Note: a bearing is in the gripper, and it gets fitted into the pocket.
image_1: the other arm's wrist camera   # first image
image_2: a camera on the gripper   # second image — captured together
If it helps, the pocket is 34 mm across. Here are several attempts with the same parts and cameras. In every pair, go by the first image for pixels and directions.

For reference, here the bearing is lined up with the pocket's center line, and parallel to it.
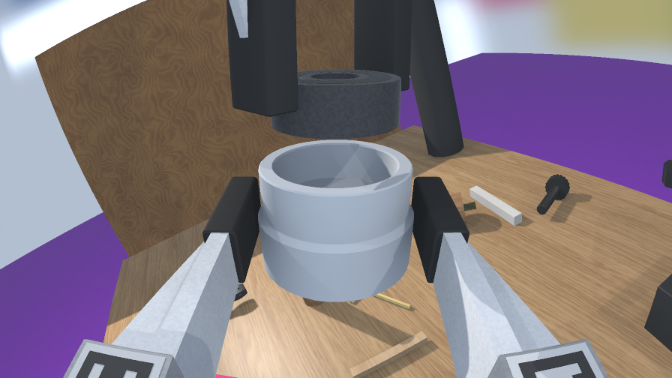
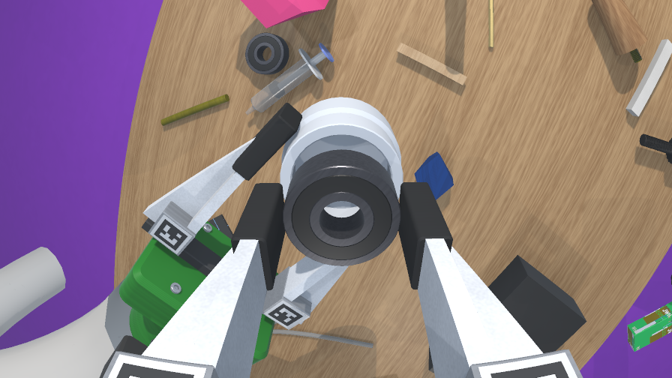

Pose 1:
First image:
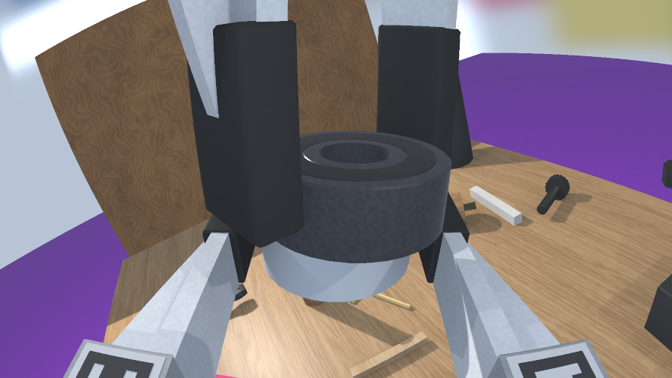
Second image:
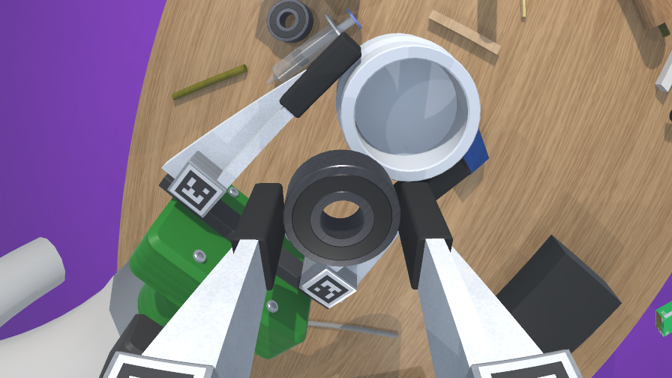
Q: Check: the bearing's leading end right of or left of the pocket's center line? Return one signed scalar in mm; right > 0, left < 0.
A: 4.0
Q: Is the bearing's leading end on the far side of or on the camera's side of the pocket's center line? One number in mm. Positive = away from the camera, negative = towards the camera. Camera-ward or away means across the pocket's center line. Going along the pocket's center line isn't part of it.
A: -33.5
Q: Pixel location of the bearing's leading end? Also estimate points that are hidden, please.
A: [353, 213]

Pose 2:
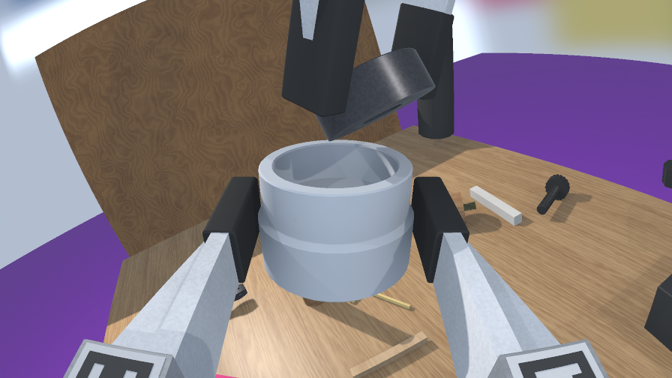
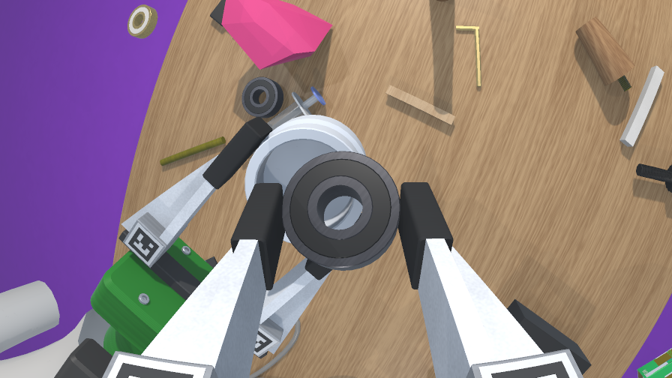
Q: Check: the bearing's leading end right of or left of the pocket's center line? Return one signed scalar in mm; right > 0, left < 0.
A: 12.7
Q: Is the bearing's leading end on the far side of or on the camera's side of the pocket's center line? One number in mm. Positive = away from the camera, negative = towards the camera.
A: 7.2
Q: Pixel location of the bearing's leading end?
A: [382, 114]
